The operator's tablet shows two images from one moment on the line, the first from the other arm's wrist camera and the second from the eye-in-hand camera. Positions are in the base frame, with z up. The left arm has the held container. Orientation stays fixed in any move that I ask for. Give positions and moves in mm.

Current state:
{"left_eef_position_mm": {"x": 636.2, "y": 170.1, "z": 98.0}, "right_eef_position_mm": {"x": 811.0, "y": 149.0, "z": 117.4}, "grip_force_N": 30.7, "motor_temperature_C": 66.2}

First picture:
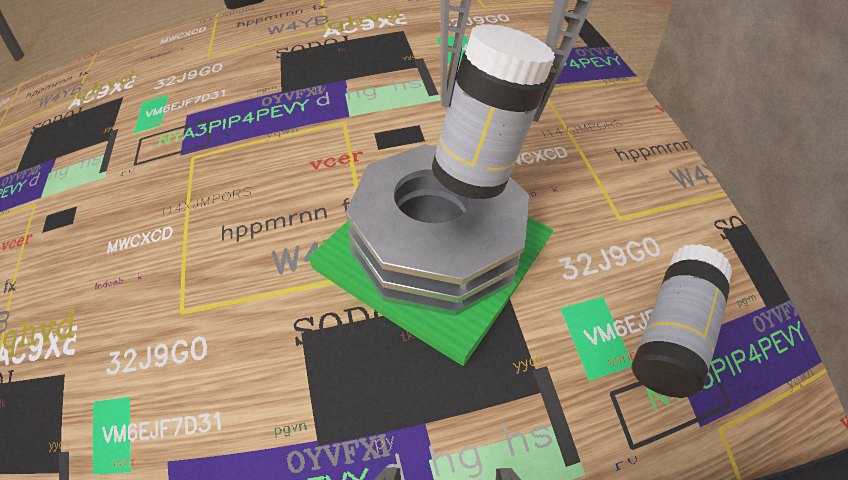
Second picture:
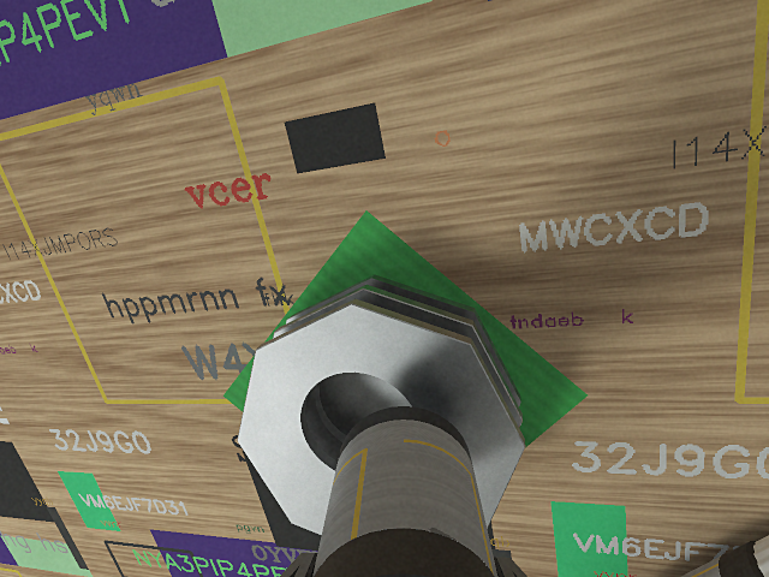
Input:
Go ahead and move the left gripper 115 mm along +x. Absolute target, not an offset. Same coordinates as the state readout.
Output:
{"x": 751.2, "y": 170.1, "z": 98.0}
